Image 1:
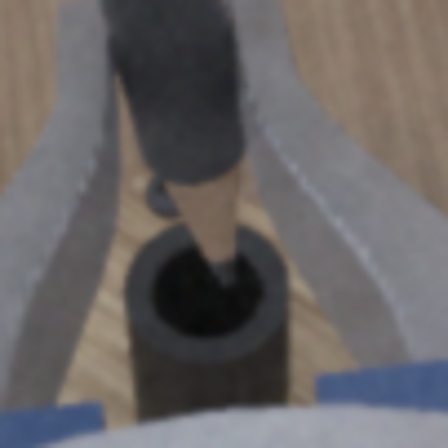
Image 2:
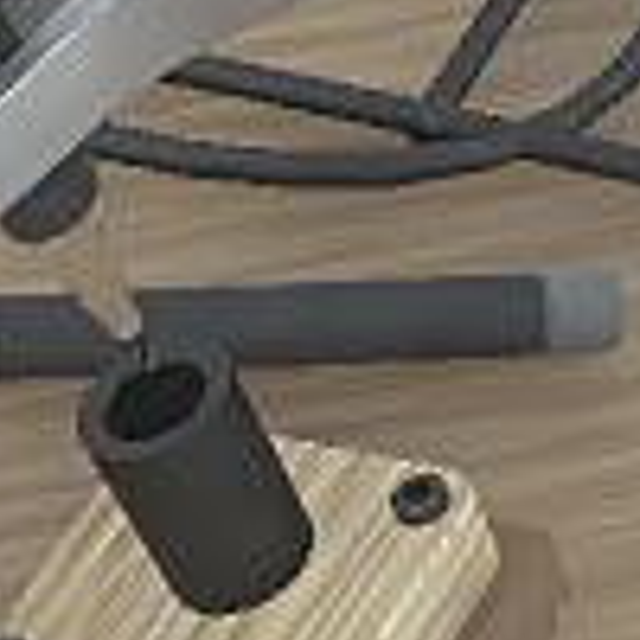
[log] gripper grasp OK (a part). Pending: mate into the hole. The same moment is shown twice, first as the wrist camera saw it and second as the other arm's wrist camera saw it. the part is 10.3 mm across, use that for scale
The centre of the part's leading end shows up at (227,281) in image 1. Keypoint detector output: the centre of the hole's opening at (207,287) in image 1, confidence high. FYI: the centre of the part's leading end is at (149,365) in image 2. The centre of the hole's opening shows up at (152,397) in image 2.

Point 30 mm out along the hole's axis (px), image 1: (199,104)
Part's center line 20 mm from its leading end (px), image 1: (199,163)
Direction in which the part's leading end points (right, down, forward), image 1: [0.12, 0.69, 0.71]
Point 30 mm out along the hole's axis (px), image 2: (21,163)
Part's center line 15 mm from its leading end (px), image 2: (88,264)
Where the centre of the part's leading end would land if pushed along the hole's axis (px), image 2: (159,382)
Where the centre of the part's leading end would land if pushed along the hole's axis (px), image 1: (227,293)

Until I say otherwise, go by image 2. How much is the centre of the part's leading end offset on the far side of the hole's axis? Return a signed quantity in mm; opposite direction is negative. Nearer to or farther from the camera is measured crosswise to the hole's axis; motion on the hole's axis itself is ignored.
1.8

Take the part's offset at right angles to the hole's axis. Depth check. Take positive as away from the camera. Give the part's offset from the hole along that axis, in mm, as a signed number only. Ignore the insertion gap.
+1.8

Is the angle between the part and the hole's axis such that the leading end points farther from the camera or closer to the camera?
Farther

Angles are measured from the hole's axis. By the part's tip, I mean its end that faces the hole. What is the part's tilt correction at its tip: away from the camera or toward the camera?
The tip needs 6° toward the camera.
